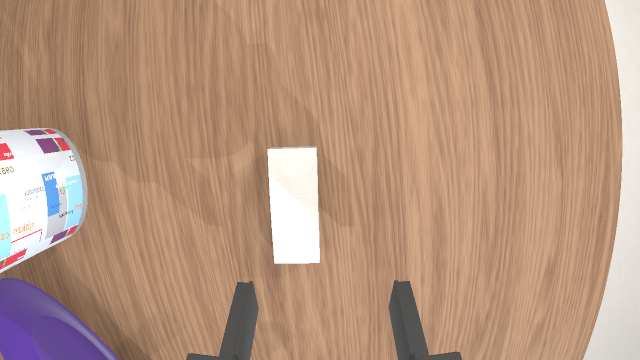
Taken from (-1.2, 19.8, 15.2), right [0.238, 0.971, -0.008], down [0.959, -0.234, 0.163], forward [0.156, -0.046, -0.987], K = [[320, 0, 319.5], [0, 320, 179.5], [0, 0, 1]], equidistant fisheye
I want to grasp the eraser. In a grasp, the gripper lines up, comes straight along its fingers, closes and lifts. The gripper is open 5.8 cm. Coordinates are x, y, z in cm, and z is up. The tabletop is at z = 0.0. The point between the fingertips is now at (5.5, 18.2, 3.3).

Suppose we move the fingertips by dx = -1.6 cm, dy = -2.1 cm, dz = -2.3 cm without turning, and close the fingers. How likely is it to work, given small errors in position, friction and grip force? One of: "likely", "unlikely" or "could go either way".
could go either way

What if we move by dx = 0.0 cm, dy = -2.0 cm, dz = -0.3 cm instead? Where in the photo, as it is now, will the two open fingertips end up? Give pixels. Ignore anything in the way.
(216, 298) and (345, 301)

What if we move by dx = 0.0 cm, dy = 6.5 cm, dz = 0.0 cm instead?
(405, 262) and (520, 252)

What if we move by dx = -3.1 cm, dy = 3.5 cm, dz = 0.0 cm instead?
(318, 208) and (459, 205)

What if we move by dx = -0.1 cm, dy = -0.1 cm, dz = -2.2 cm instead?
(263, 271) and (380, 270)

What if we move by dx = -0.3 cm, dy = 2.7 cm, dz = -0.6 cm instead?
(315, 270) and (444, 265)
